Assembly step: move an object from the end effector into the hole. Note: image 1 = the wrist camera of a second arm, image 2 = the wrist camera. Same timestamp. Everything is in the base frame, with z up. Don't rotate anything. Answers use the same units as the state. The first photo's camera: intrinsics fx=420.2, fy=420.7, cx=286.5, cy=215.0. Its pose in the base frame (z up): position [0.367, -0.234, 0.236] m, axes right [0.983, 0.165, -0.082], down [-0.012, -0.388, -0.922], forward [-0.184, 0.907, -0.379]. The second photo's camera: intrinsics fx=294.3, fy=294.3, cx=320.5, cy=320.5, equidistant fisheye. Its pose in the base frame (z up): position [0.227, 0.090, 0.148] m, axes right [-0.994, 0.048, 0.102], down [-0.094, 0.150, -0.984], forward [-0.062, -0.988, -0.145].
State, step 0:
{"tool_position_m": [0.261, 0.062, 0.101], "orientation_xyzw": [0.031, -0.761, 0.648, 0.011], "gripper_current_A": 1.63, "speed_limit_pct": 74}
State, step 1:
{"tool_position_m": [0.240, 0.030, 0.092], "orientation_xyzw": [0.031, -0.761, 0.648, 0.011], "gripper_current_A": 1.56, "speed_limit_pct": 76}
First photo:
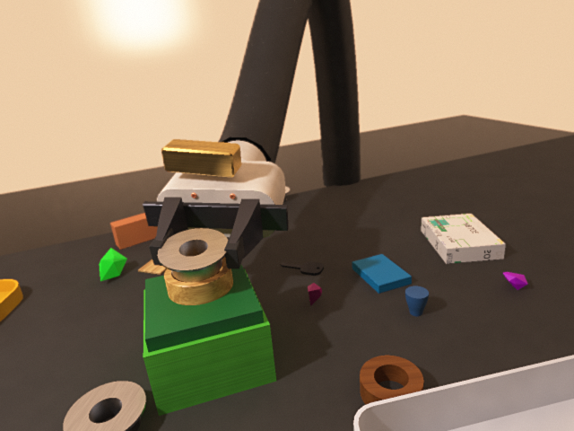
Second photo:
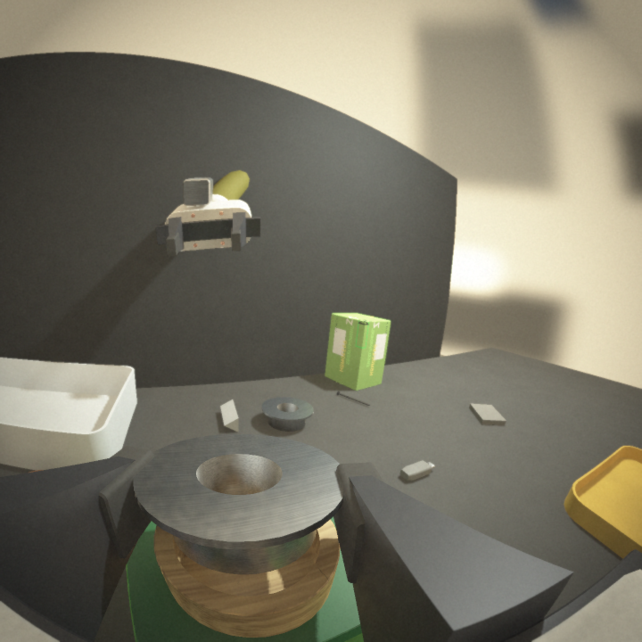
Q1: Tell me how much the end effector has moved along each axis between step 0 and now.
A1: [-0.021, -0.032, -0.009]
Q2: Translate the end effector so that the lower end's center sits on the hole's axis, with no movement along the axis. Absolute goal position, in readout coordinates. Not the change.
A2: [0.239, 0.031, 0.092]
